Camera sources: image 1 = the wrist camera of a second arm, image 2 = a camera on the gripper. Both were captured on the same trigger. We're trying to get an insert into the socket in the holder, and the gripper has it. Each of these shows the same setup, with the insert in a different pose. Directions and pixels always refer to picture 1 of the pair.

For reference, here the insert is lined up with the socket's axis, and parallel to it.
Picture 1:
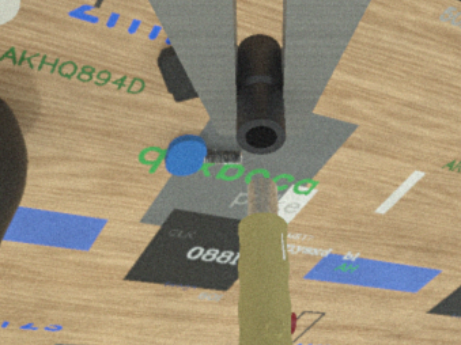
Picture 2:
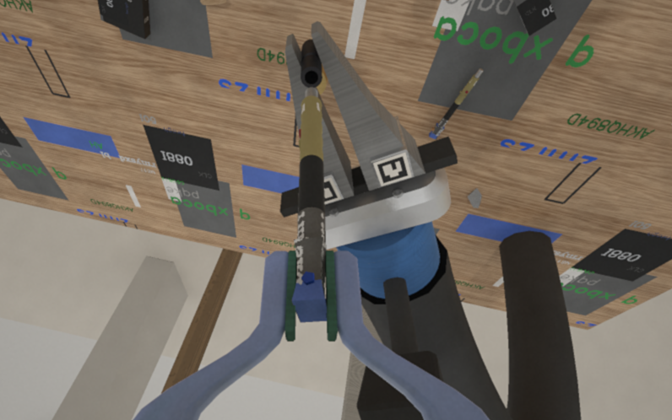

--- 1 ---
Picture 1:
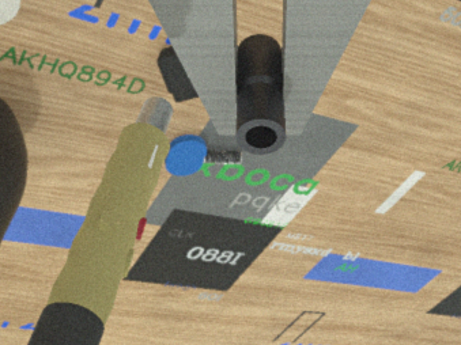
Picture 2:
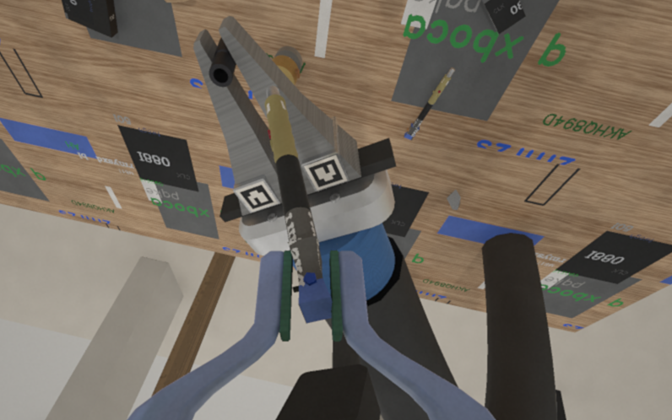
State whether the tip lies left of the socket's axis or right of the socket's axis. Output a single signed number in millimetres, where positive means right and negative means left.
-16
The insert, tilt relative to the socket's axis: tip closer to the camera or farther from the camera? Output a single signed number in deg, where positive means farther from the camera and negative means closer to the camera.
4
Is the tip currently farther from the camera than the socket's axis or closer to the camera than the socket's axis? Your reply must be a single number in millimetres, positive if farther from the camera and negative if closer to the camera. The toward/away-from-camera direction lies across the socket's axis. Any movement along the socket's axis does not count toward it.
-9
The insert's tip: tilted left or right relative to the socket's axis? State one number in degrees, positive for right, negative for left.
9
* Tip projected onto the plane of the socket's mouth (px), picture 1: x=160, y=89
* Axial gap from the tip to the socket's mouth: 4 mm

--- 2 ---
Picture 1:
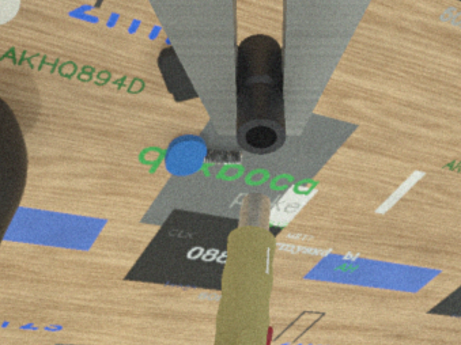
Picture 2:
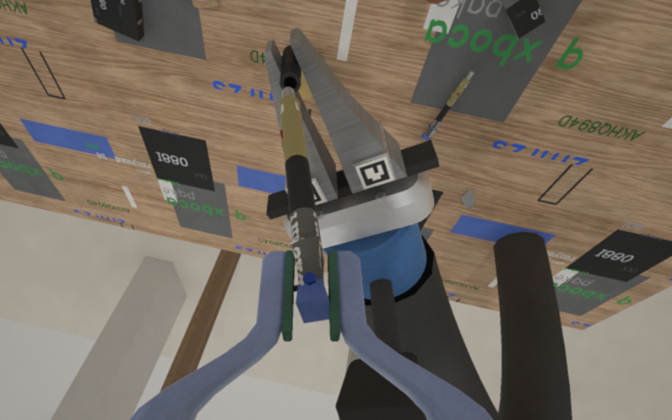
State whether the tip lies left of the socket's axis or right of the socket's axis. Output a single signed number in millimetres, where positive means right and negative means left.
-1
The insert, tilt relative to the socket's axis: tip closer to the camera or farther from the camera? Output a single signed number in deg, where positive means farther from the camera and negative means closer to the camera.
3
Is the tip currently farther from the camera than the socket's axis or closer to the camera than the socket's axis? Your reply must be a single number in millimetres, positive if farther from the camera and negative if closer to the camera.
3
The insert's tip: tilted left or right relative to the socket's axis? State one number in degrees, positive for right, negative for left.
5
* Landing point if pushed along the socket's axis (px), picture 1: x=255, y=148
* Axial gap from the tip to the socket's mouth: 12 mm

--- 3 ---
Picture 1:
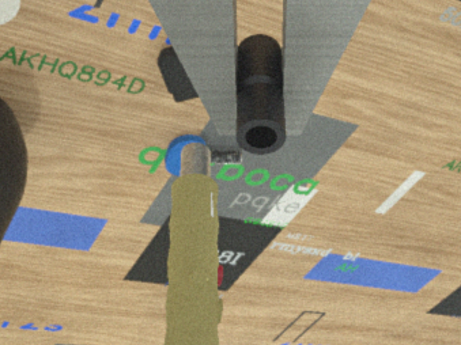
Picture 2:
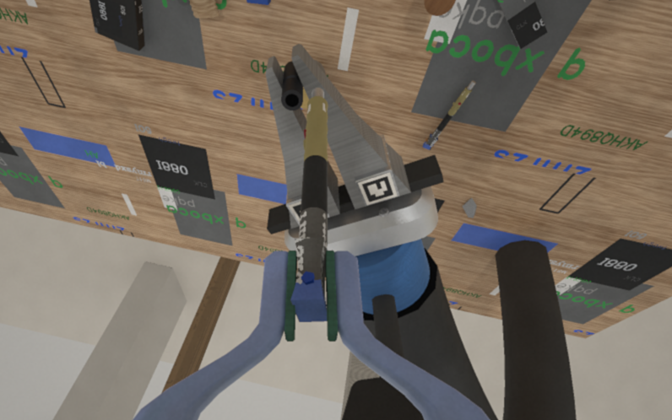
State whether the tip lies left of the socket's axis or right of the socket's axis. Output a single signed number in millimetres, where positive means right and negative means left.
-10
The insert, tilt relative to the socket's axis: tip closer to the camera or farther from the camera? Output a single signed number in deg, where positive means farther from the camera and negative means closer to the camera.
0
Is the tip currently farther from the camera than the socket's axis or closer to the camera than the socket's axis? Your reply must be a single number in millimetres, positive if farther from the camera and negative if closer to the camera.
1
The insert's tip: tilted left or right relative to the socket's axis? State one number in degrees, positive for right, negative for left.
-2
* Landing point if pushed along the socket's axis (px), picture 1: x=196, y=138
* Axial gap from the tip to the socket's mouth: 3 mm
